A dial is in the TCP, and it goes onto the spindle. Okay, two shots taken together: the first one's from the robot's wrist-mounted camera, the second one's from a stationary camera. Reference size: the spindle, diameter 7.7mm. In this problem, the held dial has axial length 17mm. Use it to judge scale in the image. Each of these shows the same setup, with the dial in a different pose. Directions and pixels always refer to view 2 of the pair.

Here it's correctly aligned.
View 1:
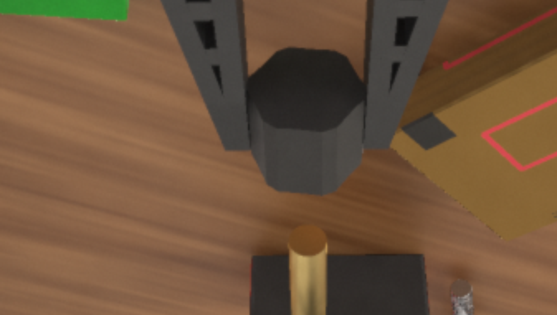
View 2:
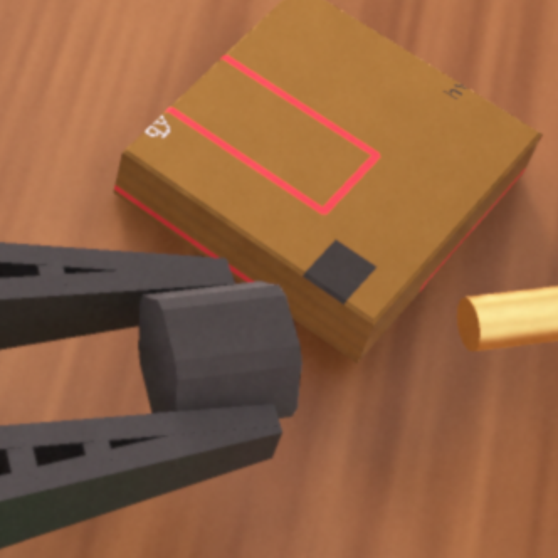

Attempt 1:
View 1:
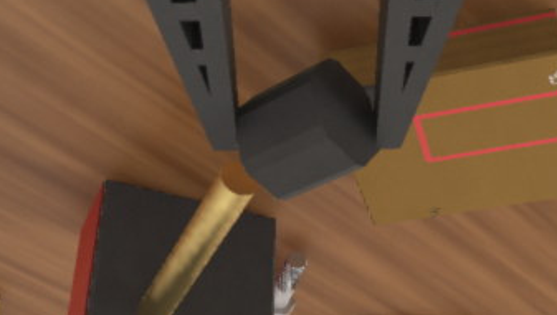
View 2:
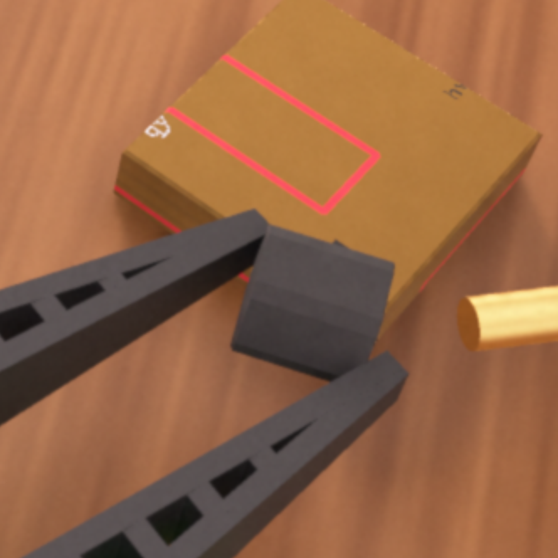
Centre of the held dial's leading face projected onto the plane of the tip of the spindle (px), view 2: x=475, y=312
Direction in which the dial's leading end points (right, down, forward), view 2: [0.94, 0.30, -0.15]

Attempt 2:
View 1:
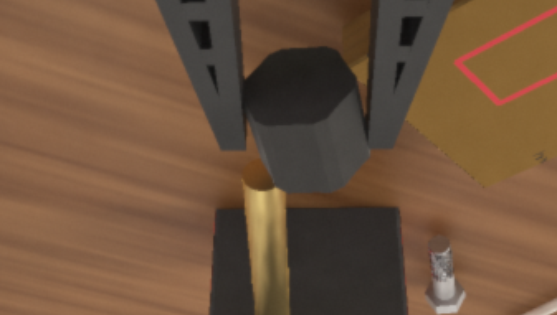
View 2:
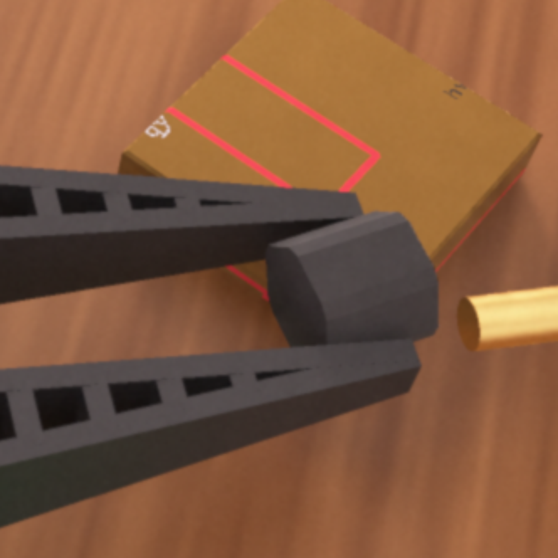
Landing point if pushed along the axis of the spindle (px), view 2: x=446, y=267
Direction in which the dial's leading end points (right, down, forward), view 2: [0.94, -0.28, 0.17]
